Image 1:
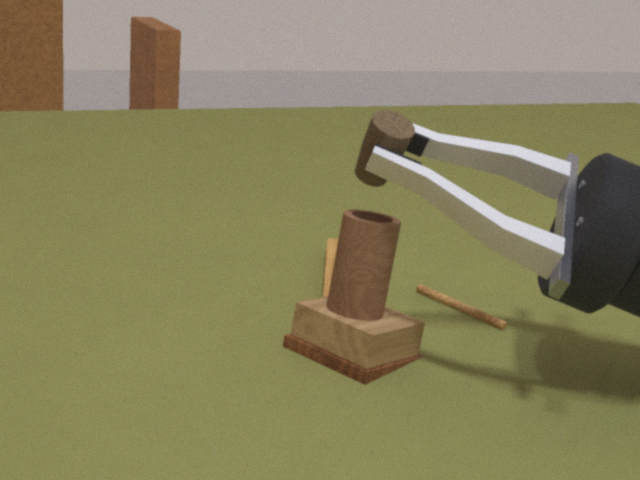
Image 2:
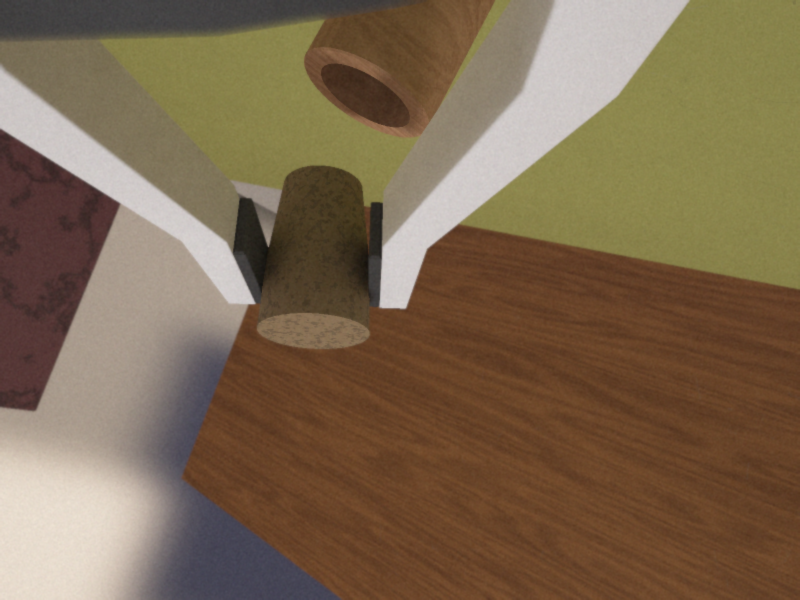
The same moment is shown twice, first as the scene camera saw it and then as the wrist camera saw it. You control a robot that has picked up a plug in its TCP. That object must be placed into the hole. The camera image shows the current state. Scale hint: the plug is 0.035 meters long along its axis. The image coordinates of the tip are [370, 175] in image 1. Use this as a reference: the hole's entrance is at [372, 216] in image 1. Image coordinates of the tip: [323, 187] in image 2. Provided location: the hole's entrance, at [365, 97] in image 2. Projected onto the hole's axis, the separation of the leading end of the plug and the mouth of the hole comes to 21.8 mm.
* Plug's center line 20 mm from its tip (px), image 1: [383, 146]
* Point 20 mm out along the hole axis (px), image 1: [379, 180]
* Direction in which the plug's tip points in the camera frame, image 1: [-0.30, 0.71, 0.63]
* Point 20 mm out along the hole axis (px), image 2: [324, 172]
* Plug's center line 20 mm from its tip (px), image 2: [318, 267]
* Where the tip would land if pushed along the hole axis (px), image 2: [366, 107]
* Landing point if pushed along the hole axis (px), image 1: [363, 215]
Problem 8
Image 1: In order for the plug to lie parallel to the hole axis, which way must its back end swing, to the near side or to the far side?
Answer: Far side
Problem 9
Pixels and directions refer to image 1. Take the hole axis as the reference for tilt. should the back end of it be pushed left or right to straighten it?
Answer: left
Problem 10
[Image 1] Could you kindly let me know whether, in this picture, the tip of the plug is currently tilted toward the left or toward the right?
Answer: The tip is tilted toward the left.
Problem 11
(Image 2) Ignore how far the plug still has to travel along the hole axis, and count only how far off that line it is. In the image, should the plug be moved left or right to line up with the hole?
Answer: Left
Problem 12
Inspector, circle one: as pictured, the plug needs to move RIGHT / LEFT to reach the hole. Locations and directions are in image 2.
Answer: Left
